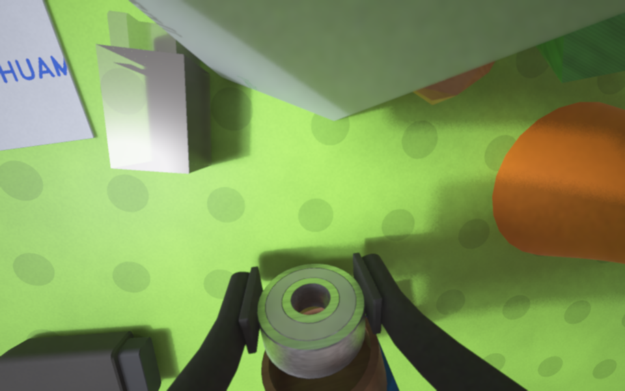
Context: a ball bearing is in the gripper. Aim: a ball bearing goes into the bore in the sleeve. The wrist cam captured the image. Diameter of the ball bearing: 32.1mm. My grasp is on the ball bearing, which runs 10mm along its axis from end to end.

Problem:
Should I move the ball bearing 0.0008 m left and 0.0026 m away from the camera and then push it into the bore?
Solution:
No. That move goes the wrong way. Tilt the ball bearing's rear end 8° left and 8° away from the camera, pivoting on its leading end. Shift the ball bearing 0.0008 m left and 0.0026 m towards the camera. Then slide it straight in.

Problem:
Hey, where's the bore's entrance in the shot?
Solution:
(318, 346)

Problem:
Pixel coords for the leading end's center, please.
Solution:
(313, 322)

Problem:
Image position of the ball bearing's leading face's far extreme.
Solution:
(302, 287)

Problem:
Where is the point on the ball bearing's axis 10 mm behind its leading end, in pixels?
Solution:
(310, 298)

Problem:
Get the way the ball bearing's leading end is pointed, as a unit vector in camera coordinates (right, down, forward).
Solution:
[0.09, 0.93, 0.37]

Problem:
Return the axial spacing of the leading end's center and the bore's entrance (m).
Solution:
0.0069 m

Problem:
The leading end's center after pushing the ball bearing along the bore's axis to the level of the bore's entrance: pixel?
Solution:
(318, 339)
